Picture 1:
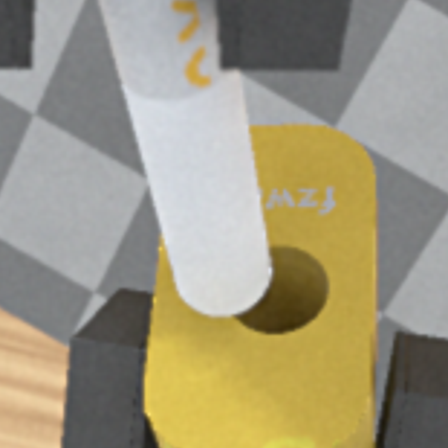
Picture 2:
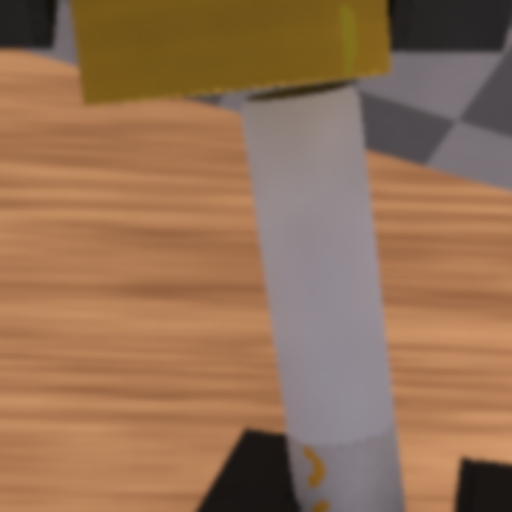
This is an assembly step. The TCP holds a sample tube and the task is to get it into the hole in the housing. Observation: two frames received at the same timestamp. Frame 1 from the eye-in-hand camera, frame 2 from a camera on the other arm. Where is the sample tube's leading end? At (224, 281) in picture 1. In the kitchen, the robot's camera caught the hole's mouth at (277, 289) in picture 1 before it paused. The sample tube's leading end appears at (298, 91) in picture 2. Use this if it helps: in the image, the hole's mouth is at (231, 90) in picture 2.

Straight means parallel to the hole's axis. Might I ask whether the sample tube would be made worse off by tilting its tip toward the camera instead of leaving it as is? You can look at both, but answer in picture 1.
Yes

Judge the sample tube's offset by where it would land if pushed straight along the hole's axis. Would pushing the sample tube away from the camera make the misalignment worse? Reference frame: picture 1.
Yes

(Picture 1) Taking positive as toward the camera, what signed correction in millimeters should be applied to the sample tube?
+1.6 mm
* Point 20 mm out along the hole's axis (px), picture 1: (258, 156)
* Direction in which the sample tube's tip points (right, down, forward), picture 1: [0.18, 0.51, 0.84]
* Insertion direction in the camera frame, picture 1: [0.16, 0.43, 0.89]
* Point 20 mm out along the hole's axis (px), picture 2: (259, 344)
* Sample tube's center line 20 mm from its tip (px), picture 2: (329, 337)
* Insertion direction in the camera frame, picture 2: [-0.11, -0.96, -0.24]
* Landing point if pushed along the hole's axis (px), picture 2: (297, 83)
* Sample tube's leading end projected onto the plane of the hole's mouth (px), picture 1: (225, 284)
